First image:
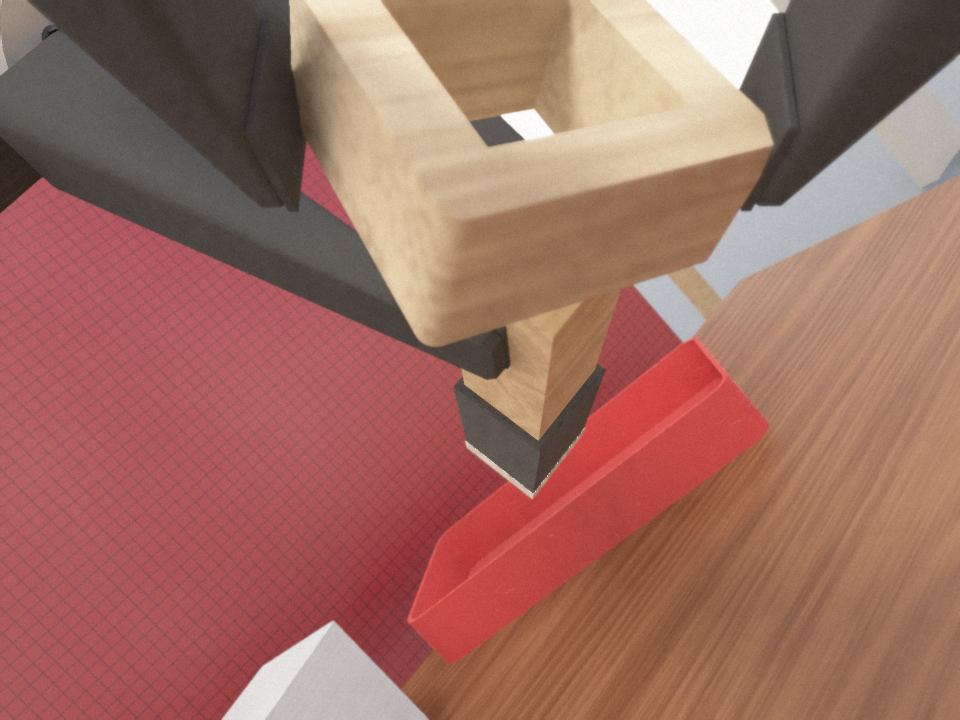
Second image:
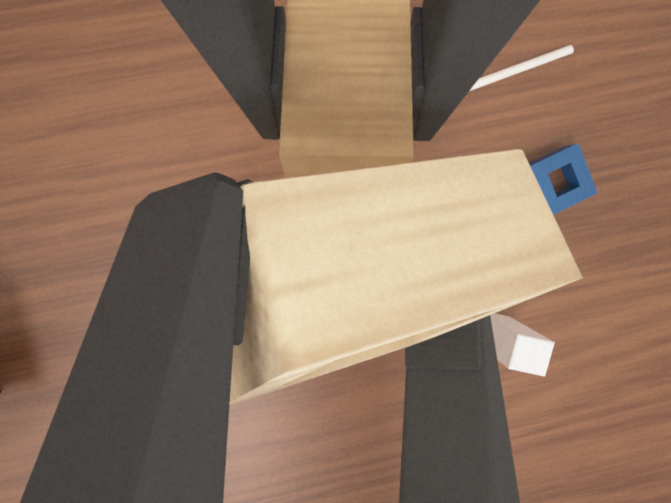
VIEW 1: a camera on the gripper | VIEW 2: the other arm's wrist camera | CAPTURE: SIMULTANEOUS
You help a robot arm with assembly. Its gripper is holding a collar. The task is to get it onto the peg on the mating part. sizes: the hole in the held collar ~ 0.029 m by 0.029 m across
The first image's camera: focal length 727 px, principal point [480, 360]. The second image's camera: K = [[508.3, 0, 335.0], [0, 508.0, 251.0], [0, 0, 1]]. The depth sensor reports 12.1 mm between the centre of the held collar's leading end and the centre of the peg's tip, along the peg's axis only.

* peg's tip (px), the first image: [539, 244]
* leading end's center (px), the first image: [499, 184]
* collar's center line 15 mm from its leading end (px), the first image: [522, 97]
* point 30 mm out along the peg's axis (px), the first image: [548, 123]
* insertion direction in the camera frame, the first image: [0.04, 0.35, 0.94]
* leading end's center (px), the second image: [337, 231]
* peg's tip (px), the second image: [345, 182]
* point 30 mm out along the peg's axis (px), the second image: [343, 340]
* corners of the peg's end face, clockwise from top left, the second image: [279, 155], [413, 156], [399, 203], [292, 202]
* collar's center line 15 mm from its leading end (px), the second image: [366, 313]
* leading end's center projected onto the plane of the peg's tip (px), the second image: [338, 167]
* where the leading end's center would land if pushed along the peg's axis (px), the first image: [501, 227]
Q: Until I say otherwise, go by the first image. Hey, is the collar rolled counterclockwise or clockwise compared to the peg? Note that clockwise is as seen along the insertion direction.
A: clockwise
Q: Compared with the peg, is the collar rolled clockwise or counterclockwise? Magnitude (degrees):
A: 24° clockwise
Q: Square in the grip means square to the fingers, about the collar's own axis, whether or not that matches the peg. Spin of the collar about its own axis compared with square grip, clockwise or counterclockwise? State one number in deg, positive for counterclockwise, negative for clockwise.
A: 30
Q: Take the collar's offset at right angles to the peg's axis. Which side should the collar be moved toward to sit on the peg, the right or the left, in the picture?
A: right
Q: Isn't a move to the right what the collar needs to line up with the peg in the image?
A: Yes
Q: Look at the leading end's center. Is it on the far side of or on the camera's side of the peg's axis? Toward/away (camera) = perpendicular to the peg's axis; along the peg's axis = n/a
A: far side
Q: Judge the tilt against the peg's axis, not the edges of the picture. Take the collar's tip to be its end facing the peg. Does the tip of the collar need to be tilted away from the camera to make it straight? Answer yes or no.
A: yes
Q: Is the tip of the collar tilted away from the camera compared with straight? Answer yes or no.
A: no
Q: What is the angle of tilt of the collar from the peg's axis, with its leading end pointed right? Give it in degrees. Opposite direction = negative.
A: -12
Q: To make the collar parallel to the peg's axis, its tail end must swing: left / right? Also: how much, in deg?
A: 12° left
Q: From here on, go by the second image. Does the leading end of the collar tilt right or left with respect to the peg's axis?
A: left
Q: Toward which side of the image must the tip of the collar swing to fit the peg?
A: Right
